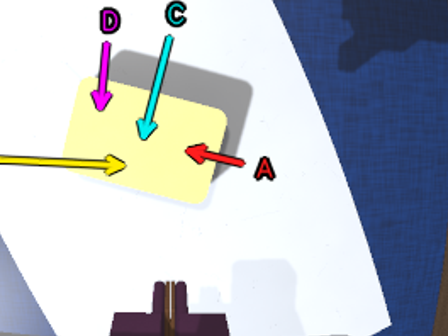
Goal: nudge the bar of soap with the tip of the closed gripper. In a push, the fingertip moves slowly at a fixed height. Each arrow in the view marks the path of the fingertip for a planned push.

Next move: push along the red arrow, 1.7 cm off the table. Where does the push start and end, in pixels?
From [241, 163] to [189, 150]

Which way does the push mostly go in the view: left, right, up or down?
left

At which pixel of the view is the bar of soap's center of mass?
[144, 138]

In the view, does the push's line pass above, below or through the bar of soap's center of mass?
Through it

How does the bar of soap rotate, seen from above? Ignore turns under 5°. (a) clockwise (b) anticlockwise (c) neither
c
